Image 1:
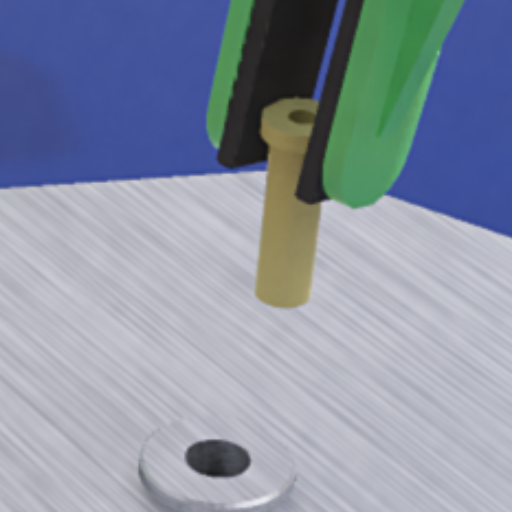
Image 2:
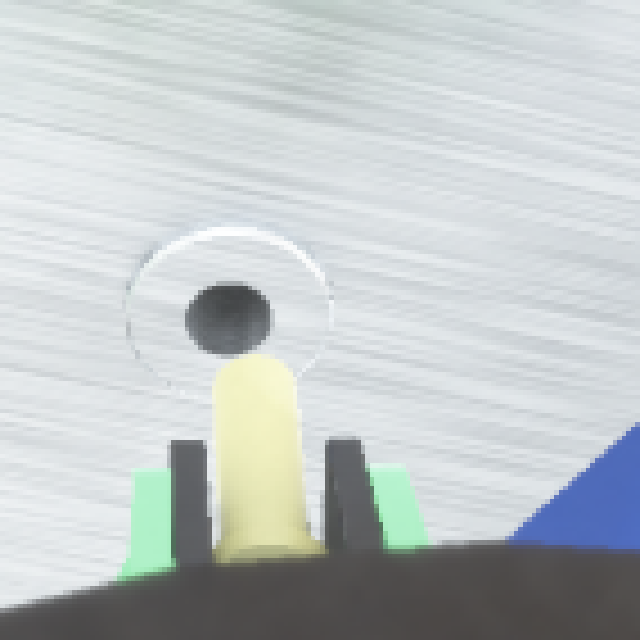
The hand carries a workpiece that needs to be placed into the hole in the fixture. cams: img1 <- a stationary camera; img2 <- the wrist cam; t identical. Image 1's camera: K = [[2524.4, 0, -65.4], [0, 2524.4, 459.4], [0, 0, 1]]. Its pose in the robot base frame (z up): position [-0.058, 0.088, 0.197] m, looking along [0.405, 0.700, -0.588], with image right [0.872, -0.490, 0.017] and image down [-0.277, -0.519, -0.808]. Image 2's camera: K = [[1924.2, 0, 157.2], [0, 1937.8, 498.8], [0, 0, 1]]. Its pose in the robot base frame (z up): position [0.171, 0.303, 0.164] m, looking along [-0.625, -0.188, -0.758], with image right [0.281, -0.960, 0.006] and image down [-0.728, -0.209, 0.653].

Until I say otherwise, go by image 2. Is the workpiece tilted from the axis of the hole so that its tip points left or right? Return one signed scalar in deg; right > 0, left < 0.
0.0

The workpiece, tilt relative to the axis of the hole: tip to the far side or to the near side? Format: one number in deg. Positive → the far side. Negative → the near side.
0.0

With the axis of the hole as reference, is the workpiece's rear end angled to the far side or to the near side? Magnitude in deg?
0.0 degrees

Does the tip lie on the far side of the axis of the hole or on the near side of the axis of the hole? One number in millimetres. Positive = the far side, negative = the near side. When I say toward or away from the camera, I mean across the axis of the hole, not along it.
-7

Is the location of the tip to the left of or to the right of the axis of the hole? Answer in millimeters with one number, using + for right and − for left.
2

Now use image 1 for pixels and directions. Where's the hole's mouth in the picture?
[217, 458]

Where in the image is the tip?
[282, 293]

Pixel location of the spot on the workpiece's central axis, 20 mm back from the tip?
[301, 130]

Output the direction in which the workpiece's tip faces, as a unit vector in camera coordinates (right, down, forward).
[-0.02, 0.81, 0.59]

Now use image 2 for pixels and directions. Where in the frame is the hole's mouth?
[229, 319]

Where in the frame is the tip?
[254, 388]

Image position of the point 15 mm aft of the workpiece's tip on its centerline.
[264, 524]

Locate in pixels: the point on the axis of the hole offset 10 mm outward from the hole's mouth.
[233, 393]

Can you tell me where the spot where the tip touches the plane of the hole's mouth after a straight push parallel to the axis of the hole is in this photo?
[243, 245]

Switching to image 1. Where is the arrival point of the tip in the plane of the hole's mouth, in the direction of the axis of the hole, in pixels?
[266, 435]

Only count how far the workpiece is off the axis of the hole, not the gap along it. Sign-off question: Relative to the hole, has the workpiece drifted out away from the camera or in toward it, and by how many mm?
Out away from the camera, 5 mm

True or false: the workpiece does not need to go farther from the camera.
True

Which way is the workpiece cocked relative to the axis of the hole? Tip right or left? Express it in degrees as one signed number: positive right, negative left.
0.0
